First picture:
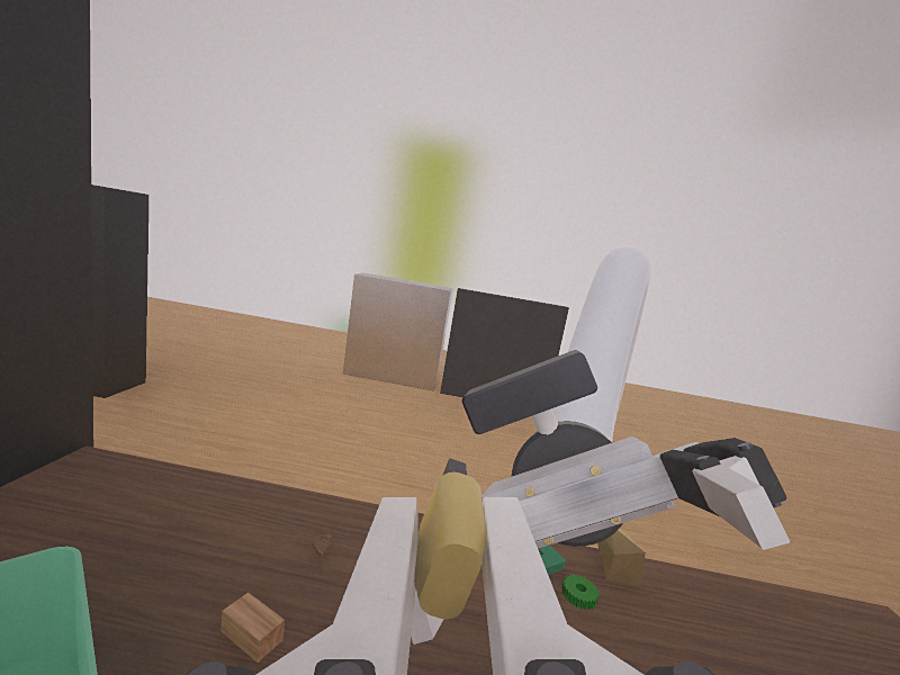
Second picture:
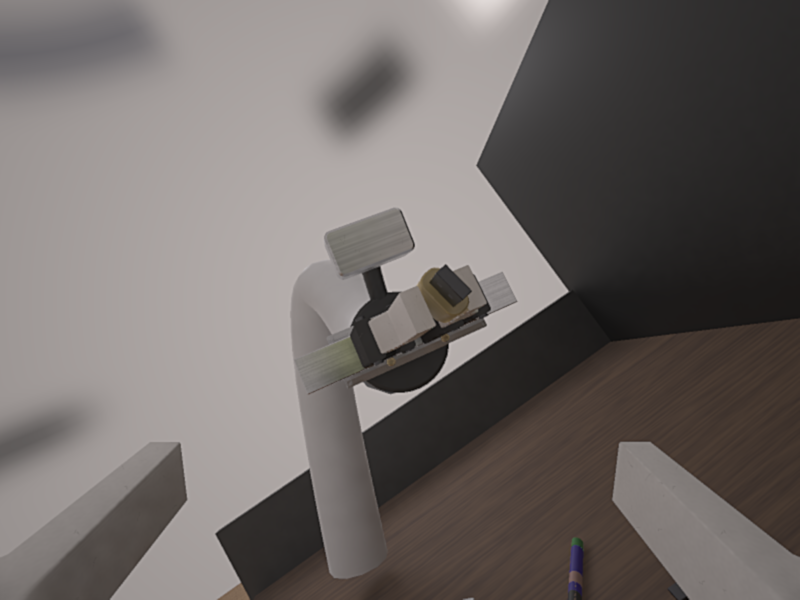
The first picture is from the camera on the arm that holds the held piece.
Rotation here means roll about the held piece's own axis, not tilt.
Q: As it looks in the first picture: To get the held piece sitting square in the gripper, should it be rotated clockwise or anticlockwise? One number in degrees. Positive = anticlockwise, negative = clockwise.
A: +20
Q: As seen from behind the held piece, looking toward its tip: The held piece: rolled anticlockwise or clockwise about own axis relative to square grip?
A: clockwise
